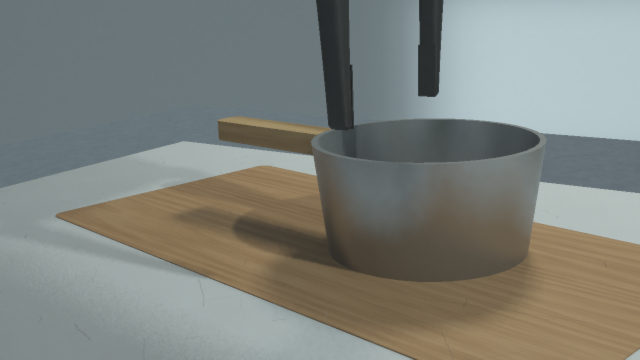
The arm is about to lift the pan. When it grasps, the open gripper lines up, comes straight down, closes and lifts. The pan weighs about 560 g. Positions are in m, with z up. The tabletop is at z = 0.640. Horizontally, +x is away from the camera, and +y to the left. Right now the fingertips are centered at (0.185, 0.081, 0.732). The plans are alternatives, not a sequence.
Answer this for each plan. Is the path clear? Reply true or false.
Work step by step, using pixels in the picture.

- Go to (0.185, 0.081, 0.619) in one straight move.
Path of the gripper's tip: (389, 110) to (392, 316)
Height above the table: 0.092 m to -0.021 m
After 0.089 m, a finger hits the pan at (435, 246).
Answer: false

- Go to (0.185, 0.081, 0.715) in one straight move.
Path of the gripper's tip: (389, 110) to (390, 143)
Height above the table: 0.092 m to 0.075 m
Nothing is in the way.
Answer: true
